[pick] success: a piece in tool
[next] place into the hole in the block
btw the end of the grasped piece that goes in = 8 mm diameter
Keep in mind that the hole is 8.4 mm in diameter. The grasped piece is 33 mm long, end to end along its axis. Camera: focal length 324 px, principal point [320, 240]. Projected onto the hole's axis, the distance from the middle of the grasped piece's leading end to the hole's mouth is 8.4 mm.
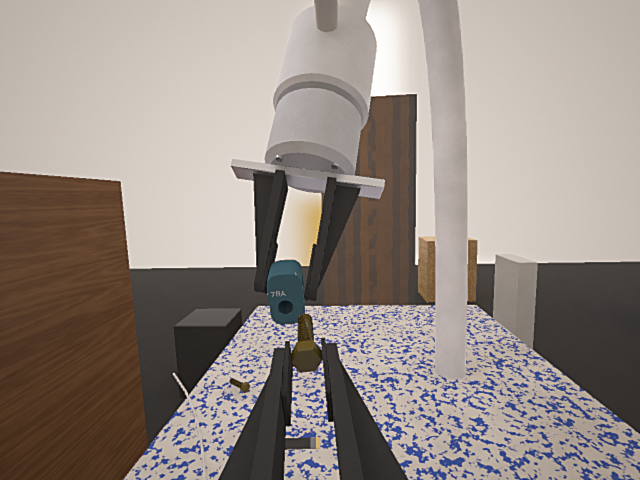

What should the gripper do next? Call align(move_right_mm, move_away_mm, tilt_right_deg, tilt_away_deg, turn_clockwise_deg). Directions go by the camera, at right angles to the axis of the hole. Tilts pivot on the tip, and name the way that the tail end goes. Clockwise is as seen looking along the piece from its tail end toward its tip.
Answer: align(-10.6, -1.8, 0, 1, 0)
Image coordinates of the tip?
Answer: [304, 319]
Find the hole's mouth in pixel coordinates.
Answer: [285, 307]
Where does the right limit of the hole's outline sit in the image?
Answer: [293, 308]
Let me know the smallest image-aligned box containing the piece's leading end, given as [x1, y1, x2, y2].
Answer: [297, 313, 312, 325]
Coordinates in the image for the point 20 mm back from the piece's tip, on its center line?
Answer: [305, 342]
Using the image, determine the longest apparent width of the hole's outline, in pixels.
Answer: 15
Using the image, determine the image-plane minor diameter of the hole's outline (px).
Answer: 13
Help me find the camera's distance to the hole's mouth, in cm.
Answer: 18.1 cm
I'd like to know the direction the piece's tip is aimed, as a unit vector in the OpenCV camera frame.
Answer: [-0.07, -0.30, 0.95]
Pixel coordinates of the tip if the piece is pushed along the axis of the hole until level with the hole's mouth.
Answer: [304, 311]
